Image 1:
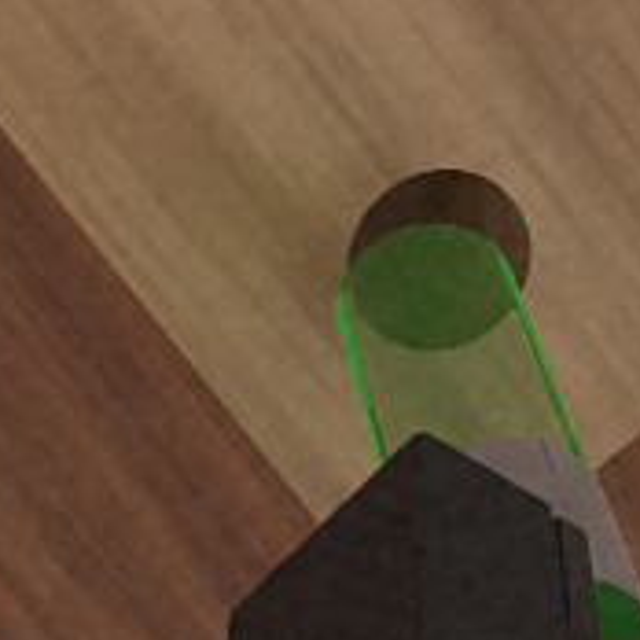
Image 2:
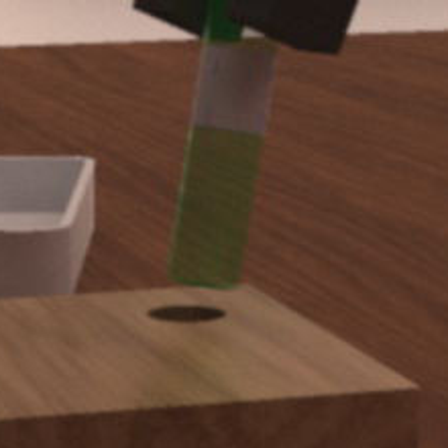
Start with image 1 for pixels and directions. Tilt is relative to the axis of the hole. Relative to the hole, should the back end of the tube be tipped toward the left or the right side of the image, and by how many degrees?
Toward the right side, 6 degrees
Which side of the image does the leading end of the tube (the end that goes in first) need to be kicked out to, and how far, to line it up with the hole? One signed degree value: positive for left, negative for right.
6°
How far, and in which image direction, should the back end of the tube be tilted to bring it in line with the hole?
6° to the right
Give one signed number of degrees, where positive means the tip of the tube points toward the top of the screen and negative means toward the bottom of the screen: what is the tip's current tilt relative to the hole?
11
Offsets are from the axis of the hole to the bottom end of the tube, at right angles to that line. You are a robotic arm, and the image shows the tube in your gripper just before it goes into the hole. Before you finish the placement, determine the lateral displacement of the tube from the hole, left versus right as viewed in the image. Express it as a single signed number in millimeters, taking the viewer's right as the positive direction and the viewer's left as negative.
-2.6 mm
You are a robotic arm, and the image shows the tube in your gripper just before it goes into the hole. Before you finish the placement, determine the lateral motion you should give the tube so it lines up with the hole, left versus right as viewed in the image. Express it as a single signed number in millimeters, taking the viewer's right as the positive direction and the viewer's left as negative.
+2.6 mm
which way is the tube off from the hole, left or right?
left
